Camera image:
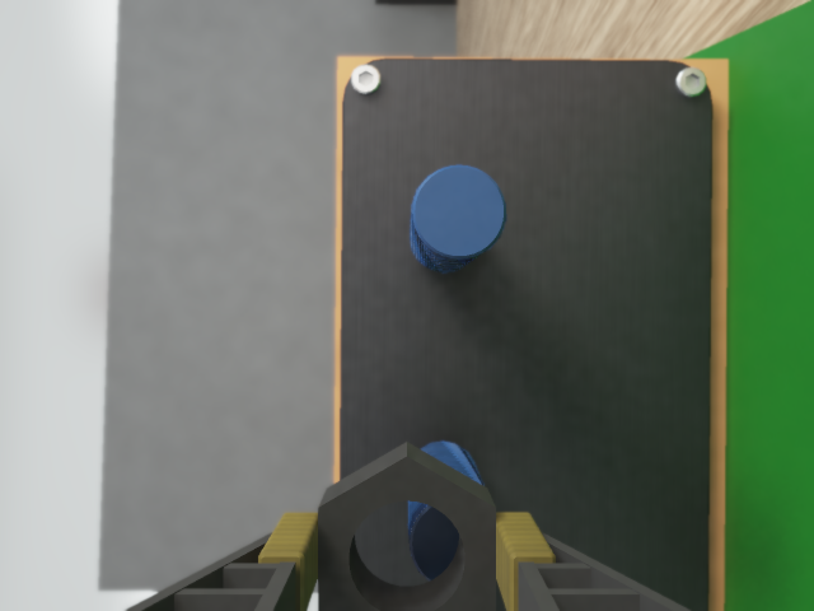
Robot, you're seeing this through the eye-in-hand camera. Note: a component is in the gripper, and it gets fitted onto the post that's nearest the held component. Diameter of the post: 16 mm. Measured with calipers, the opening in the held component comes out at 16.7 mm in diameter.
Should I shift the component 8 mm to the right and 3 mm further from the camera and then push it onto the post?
Yes. It's already straight, so go ahead.
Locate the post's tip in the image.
[456, 543]
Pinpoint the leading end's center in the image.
[407, 534]
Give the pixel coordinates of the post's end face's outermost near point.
[451, 499]
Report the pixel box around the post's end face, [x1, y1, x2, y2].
[412, 499, 500, 588]
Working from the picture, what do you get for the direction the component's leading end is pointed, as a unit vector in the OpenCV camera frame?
[0.00, 0.00, 1.00]
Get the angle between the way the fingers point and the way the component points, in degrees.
0
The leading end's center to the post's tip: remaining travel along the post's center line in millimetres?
3 mm
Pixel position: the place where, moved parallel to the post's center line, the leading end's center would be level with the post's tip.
[407, 529]
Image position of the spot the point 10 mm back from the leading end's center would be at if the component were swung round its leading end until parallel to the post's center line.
[407, 551]
